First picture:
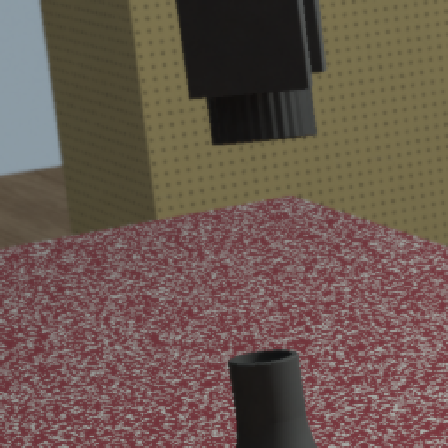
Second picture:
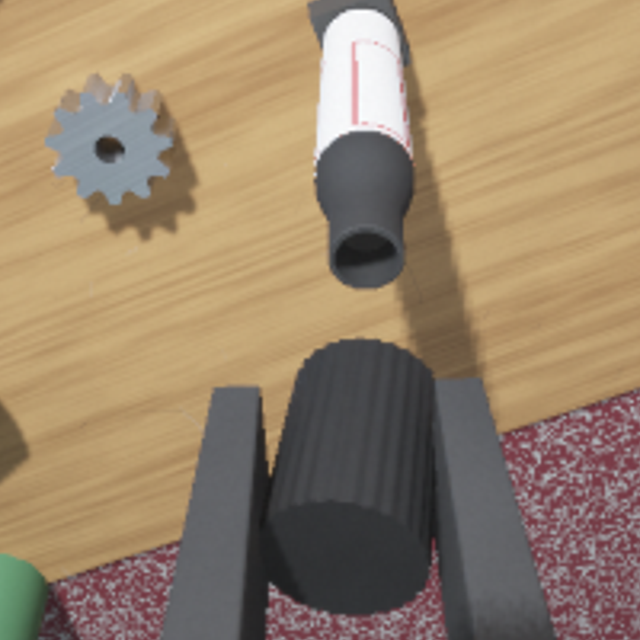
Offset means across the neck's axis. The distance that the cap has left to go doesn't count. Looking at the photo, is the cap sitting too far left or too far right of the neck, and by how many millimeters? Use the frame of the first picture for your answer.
Too far right, 6 mm
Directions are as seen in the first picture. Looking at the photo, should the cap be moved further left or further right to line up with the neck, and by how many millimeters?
Further left, 6 mm
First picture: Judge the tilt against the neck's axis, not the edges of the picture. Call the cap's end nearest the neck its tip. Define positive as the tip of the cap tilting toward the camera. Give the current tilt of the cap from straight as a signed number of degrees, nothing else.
7
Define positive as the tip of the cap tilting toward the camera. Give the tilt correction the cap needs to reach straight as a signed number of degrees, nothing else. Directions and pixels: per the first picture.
-7
